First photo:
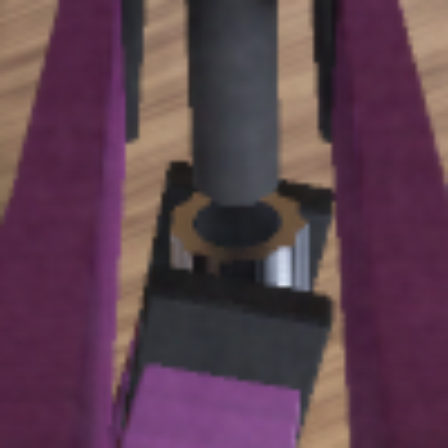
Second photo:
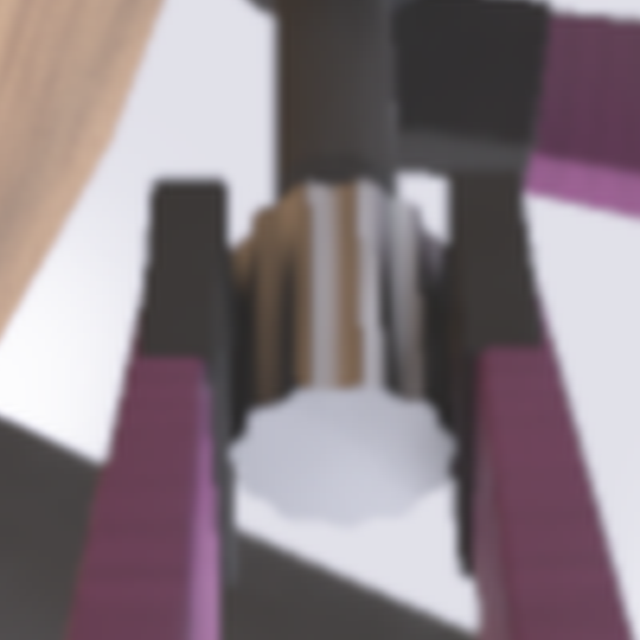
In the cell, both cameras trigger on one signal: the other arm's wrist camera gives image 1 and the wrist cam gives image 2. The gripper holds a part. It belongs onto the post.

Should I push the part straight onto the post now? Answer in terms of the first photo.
Yes. It's lined up and straight, so slide it straight on.
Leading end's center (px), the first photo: (237, 222)
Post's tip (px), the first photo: (236, 188)
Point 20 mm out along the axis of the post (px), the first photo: (240, 340)
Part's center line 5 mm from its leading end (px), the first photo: (238, 261)
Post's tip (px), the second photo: (335, 211)
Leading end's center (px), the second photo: (338, 256)
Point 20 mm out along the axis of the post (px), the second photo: (342, 439)
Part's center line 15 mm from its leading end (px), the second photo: (342, 429)
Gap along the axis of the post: 4.2 mm
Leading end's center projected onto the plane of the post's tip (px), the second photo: (336, 211)
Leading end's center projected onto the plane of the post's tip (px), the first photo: (236, 188)
